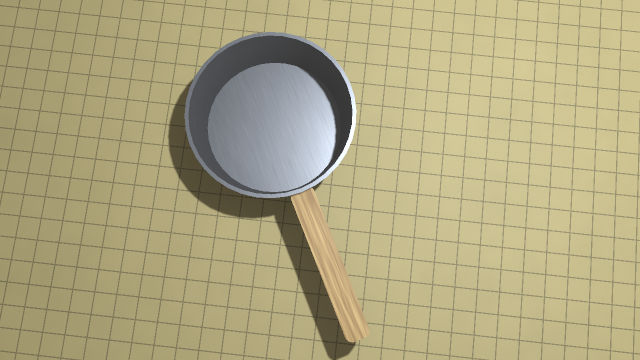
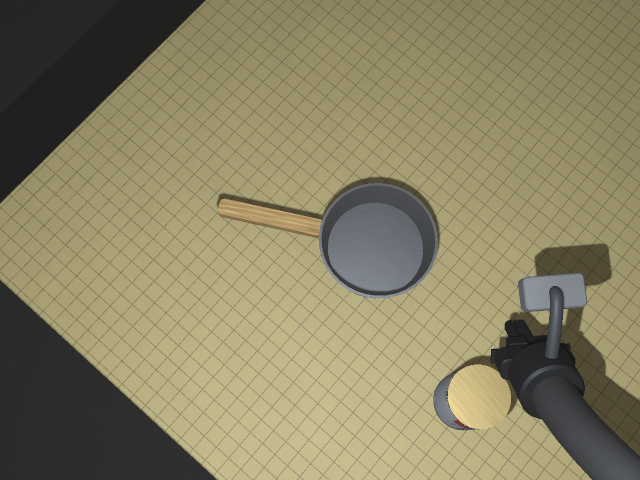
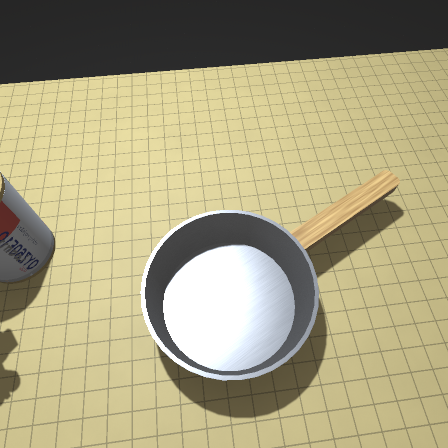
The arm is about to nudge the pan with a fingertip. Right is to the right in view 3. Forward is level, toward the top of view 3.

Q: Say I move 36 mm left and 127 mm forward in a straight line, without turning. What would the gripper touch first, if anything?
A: The can
